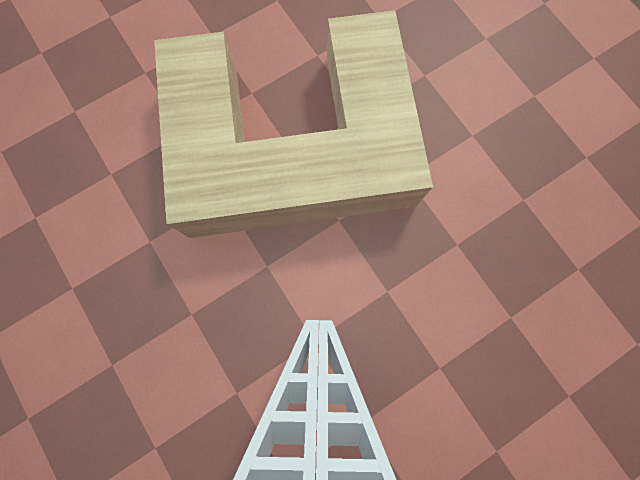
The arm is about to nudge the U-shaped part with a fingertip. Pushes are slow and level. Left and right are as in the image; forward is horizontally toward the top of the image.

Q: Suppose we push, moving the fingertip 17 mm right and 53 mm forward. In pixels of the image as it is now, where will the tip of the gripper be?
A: [367, 174]

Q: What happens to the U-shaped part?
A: It slides, and turns counterclockwise by about 15° (seen from above).
